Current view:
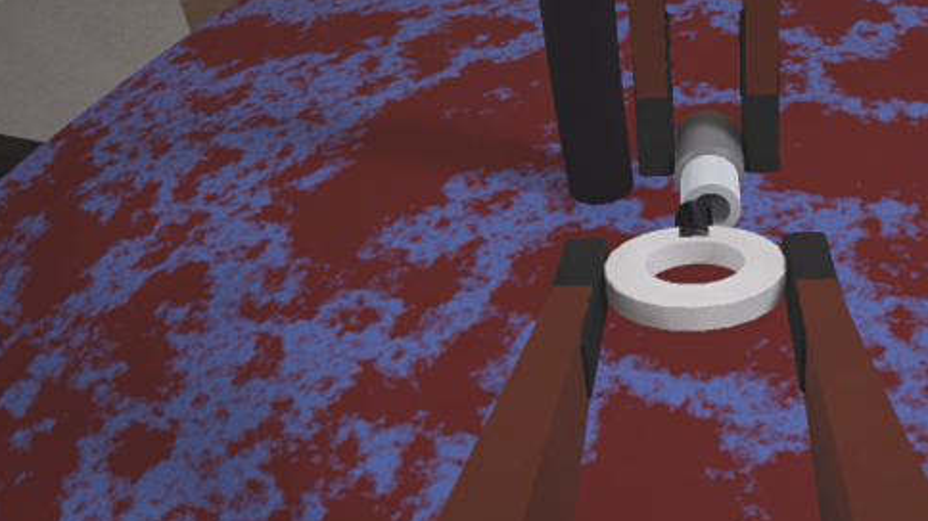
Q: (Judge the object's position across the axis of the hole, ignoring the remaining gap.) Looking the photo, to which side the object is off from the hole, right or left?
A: Left
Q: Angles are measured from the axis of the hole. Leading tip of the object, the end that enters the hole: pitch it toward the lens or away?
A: Toward the lens
